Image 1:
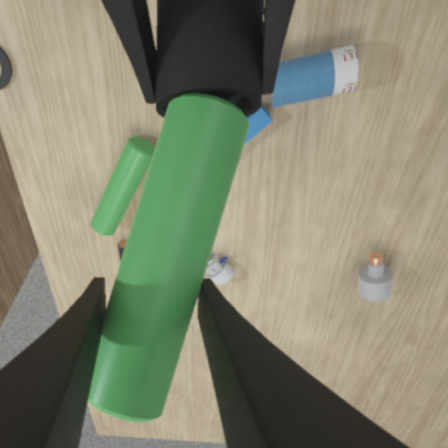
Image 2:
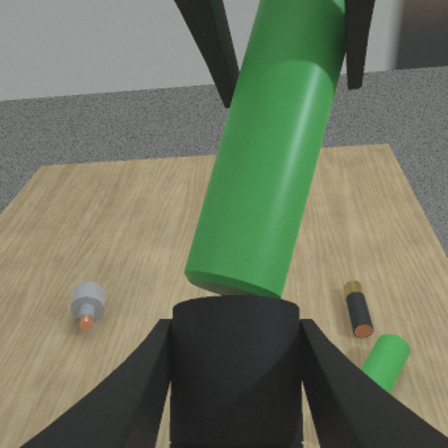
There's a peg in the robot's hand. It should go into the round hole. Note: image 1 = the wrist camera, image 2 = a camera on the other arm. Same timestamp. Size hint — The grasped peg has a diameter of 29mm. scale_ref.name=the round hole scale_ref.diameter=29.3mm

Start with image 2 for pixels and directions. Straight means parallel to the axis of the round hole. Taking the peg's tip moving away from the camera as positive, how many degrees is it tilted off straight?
7°

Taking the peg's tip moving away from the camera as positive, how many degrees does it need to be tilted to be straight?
-7°

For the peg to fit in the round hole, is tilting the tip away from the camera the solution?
No

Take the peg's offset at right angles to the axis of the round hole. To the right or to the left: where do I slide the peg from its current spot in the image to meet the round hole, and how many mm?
To the right, 2 mm

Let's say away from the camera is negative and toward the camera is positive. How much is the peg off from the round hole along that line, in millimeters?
+7 mm

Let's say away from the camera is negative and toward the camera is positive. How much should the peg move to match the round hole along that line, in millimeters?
-7 mm

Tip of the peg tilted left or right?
Left
